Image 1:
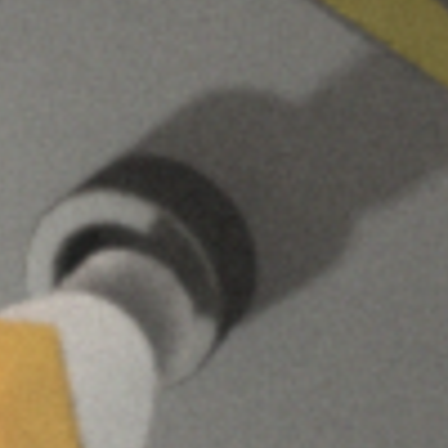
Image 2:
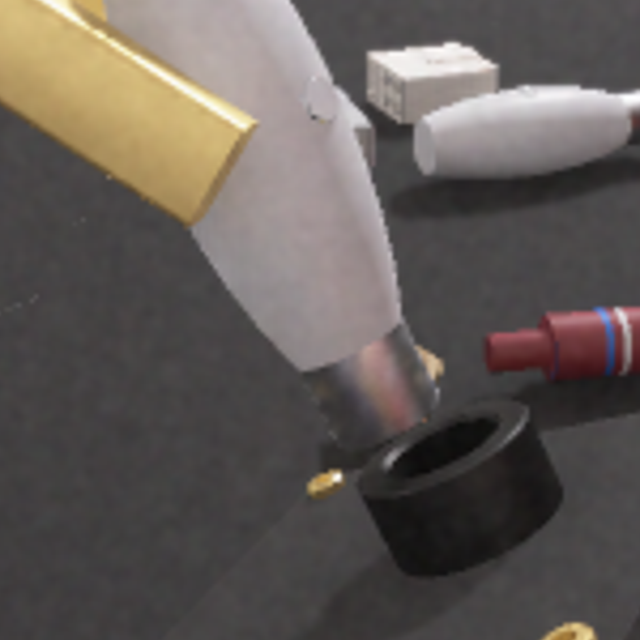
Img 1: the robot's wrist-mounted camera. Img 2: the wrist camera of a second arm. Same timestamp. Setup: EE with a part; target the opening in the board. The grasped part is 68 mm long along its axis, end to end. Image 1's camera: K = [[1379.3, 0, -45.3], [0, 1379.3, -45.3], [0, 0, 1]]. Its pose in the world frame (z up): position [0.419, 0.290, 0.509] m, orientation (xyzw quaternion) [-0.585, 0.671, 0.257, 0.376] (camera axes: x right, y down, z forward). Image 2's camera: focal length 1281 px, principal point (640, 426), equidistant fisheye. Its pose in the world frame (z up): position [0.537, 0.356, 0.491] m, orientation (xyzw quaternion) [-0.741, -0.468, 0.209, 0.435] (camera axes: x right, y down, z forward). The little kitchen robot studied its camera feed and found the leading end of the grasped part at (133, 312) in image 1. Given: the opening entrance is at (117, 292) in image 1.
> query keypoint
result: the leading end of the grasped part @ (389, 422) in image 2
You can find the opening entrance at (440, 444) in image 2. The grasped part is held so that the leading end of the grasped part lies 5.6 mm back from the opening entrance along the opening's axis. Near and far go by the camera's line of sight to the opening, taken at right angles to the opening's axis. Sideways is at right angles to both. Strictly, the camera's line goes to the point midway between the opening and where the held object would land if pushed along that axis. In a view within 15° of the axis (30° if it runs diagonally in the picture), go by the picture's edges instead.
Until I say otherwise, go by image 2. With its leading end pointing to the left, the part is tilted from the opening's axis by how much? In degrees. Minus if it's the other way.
-1
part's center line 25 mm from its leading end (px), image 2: (300, 240)
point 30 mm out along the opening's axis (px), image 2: (338, 227)
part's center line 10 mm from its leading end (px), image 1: (93, 355)
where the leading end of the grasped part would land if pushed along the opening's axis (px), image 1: (154, 290)
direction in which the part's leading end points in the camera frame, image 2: [0.37, 0.85, 0.36]
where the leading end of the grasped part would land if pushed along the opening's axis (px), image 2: (408, 461)

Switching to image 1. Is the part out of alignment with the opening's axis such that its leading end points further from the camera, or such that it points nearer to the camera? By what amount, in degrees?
0 deg
